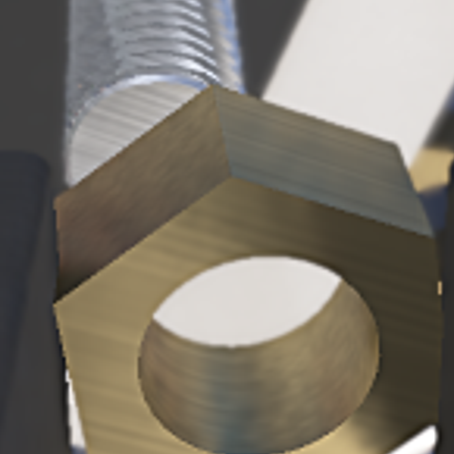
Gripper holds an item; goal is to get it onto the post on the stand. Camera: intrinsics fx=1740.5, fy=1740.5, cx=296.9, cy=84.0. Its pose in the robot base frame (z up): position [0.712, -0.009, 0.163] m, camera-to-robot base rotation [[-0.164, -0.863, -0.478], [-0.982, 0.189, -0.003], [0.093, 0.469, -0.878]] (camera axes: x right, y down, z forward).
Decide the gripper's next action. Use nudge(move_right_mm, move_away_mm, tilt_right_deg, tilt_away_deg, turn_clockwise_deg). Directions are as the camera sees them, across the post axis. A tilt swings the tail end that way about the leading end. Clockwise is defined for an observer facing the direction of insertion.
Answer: nudge(-4.2, -0.2, -3, 1, 0)

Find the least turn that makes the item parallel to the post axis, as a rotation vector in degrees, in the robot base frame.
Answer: [-3, -1, 0]

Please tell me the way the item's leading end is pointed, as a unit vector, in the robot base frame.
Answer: [-0.01, 0.05, -1.00]

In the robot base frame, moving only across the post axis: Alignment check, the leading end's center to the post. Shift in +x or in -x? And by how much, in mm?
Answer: +x, 1 mm

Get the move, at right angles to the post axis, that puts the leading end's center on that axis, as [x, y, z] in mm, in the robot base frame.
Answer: [0.7, 4.2, 0.0]
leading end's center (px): [238, 253]
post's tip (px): [158, 159]
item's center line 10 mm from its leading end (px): [259, 358]
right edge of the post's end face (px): [251, 152]
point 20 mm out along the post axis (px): [167, 356]
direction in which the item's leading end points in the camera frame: [-0.14, -0.45, 0.88]
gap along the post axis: 11 mm
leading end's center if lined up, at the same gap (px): [162, 258]
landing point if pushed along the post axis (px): [227, 156]
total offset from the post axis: 4 mm
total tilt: 3 degrees
